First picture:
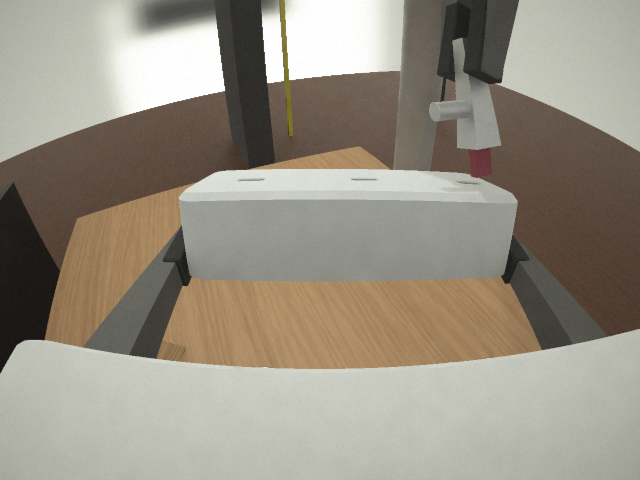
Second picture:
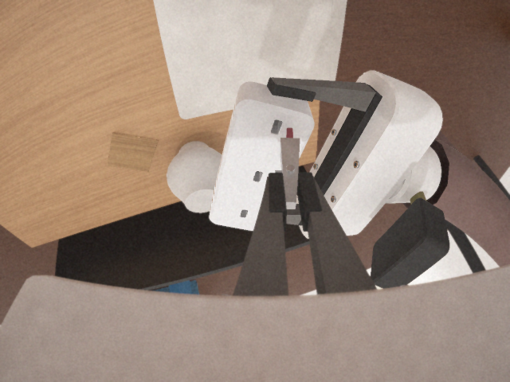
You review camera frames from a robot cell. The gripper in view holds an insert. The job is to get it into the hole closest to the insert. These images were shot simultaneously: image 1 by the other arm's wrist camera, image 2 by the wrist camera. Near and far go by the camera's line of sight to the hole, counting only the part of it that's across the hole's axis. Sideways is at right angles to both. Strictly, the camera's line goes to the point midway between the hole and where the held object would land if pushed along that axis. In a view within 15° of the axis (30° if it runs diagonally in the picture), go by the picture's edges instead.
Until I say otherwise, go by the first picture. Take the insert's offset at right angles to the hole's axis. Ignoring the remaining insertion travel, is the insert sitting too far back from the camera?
No.
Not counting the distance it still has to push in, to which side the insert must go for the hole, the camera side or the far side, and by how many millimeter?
To the far side, 5 mm.
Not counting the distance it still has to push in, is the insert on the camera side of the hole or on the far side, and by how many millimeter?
On the camera side, 5 mm.
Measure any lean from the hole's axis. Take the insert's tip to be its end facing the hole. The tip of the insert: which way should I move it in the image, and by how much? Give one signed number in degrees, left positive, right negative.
10°
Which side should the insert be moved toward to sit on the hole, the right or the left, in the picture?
left
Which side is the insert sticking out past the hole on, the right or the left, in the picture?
right
